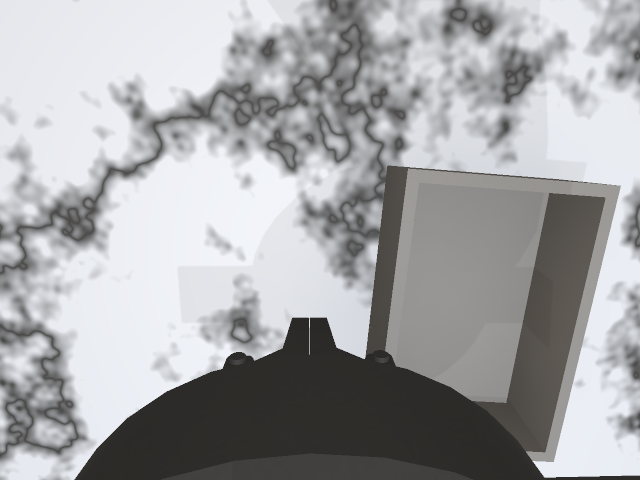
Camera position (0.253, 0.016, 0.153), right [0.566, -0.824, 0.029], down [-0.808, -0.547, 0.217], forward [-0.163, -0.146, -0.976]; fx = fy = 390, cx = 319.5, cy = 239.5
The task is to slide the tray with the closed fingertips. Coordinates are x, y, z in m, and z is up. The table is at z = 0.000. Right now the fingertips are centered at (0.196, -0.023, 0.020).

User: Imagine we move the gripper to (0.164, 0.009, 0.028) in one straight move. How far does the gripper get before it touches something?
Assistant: All the way
